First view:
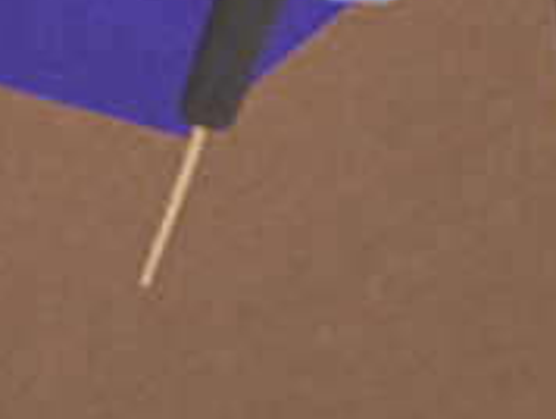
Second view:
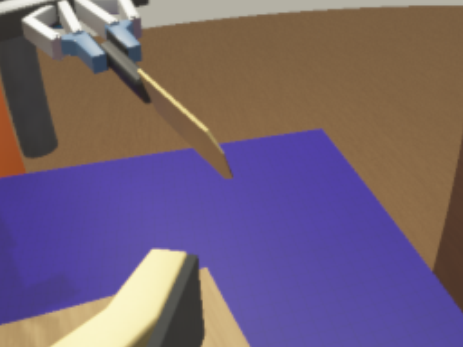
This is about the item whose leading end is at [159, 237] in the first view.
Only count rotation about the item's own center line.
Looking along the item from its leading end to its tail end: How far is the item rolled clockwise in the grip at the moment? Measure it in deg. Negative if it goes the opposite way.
-17
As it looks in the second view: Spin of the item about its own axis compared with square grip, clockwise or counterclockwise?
Counterclockwise
